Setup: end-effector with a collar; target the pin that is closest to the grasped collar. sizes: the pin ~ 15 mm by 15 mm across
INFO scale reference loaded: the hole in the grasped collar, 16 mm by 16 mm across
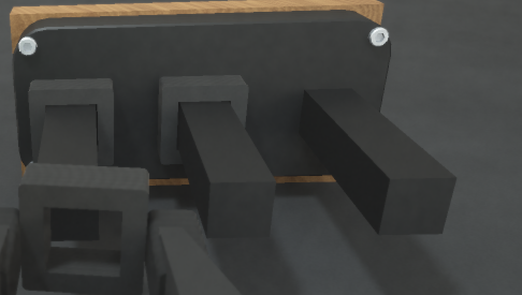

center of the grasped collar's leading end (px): (86, 218)
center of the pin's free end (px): (66, 214)
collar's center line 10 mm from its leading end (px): (82, 242)
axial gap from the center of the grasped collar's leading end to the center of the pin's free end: 8.6 mm
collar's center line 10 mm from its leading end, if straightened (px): (86, 242)
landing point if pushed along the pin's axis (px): (86, 199)
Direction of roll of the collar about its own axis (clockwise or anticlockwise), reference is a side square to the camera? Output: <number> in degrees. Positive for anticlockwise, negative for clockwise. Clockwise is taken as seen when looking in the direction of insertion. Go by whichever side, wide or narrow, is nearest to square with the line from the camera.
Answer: 7.3
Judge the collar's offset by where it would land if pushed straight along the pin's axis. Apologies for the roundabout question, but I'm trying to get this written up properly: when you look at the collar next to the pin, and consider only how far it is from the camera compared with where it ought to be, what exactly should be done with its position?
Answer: Move it farther from the camera
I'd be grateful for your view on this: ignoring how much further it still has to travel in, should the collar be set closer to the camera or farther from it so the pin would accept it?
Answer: farther
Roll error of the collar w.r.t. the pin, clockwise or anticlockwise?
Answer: clockwise
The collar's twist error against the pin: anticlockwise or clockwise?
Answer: The twist error is clockwise.
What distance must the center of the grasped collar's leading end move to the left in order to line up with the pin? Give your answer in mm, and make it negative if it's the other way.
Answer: 4.5
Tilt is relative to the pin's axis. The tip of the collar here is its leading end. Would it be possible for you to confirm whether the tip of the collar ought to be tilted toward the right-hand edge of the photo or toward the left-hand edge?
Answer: It ought to be tilted toward the left-hand edge.
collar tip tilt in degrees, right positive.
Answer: 4.6
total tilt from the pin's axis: 4.6 degrees
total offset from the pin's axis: 6.1 mm
